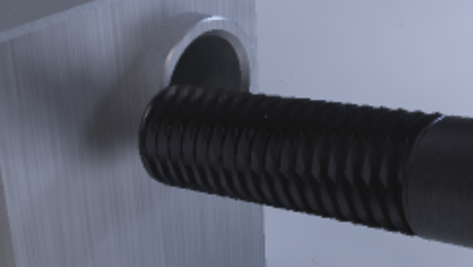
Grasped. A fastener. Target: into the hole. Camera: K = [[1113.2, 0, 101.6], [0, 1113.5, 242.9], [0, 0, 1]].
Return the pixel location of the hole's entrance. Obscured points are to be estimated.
(210, 91)
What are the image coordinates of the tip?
(172, 134)
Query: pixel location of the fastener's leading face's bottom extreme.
(162, 180)
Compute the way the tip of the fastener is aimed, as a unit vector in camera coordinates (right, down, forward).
[-0.67, -0.19, 0.72]
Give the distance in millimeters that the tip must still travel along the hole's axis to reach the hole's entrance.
1.0 mm
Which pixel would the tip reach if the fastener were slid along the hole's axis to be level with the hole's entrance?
(168, 133)
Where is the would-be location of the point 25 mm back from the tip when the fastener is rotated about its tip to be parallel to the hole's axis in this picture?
(273, 164)
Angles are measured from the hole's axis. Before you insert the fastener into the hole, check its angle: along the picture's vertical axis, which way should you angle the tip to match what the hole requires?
Up
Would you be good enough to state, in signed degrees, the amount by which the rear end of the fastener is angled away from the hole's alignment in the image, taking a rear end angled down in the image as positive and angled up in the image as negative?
-5°
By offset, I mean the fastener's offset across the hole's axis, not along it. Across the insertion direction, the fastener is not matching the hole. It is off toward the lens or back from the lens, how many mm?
Toward the lens, 8.5 mm.
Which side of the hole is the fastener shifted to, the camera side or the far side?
The camera side, 8.5 mm.
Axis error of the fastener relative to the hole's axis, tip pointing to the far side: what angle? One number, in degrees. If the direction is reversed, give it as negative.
2
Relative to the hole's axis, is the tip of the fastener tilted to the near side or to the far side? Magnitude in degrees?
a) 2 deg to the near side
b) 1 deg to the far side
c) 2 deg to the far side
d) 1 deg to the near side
c
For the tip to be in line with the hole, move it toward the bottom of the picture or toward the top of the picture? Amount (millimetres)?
Up, 10.0 mm
